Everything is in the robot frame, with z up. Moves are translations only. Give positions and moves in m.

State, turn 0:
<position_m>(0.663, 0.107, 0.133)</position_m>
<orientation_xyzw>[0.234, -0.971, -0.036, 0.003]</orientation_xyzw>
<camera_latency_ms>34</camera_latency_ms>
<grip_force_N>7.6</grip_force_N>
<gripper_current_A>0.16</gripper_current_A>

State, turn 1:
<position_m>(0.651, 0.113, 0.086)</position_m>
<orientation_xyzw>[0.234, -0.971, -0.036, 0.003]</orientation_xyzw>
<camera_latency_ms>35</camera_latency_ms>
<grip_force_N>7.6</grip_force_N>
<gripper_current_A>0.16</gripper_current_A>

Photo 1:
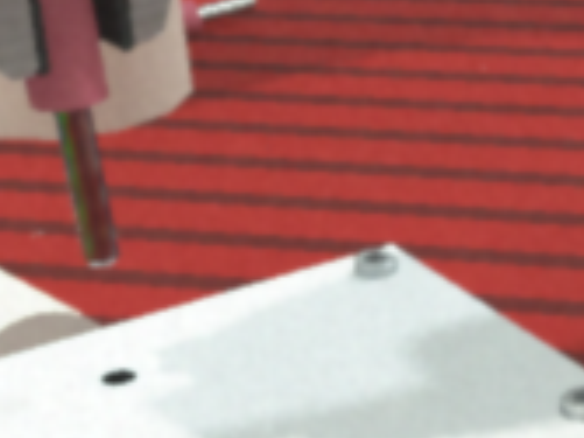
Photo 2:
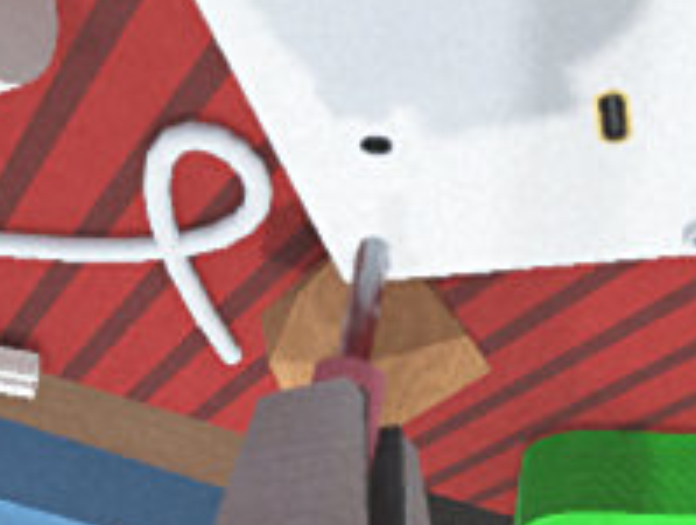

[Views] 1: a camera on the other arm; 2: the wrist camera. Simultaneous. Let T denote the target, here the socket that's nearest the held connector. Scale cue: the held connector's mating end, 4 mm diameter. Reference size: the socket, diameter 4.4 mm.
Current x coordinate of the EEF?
0.651 m

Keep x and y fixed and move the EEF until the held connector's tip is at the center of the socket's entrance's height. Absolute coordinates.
(0.651, 0.113, 0.071)
